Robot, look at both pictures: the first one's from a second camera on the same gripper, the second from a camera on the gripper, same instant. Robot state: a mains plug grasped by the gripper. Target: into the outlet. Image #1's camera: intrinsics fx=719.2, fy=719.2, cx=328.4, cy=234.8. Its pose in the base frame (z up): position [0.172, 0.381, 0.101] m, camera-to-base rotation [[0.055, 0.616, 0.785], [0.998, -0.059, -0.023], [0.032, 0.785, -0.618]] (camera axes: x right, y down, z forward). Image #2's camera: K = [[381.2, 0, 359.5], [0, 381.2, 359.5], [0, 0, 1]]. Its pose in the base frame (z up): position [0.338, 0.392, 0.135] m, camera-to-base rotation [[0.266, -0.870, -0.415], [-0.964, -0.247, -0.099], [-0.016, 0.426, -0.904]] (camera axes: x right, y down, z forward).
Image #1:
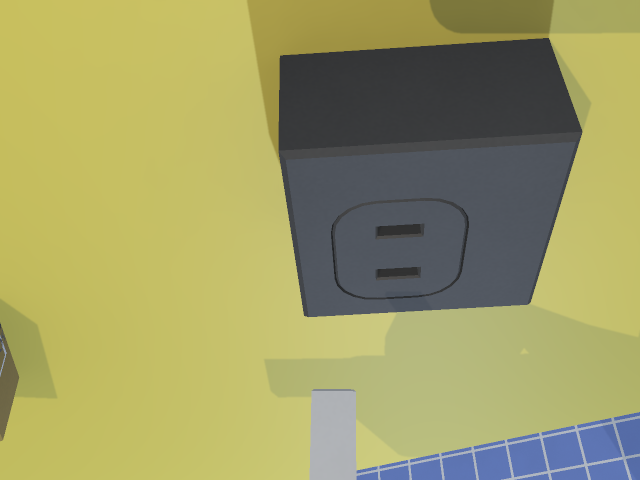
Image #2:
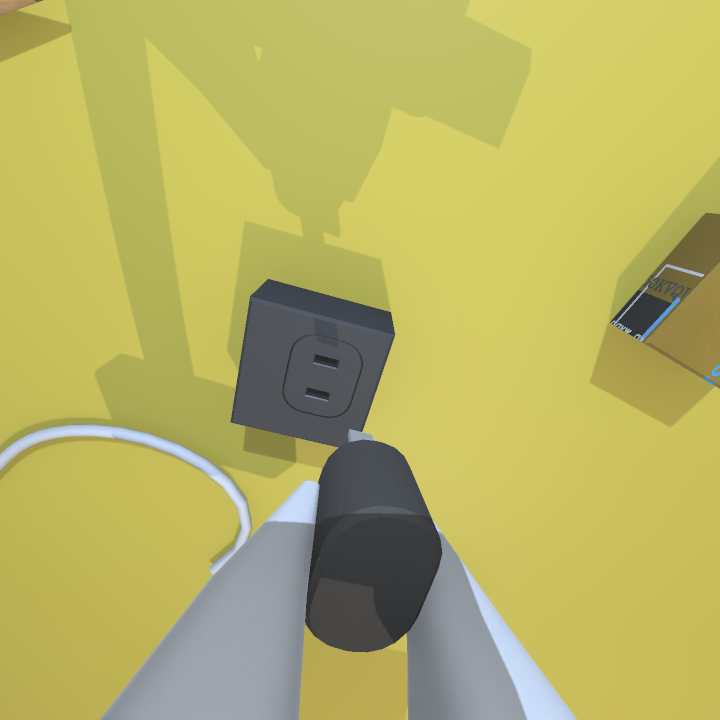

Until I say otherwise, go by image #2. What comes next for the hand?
Swing the mains plug's rear end 5 degrees left and 12 degrees farther from the camera, pivoting on its tip. Roll it 3 degrees counterclockwise, as seen from its rear end. Move the mains plug 12 mm left and 6 mm closer to the camera. Then slide it straight in.
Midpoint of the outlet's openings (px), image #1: (398, 253)
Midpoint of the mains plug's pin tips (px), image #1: (333, 399)
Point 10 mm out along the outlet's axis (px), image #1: (404, 300)
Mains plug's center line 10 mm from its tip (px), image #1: (333, 468)
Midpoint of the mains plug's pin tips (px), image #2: (352, 454)
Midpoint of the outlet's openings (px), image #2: (321, 378)
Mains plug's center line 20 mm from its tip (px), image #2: (359, 499)
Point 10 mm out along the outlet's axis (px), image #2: (318, 393)
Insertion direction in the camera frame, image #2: [0.02, -0.43, 0.90]
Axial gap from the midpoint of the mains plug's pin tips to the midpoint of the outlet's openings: 30 mm
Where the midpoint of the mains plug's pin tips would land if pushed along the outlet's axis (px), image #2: (355, 397)
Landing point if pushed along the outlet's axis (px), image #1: (327, 243)
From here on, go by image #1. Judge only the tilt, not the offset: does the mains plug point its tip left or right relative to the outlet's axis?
Right
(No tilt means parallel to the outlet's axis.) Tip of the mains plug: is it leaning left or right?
Right.
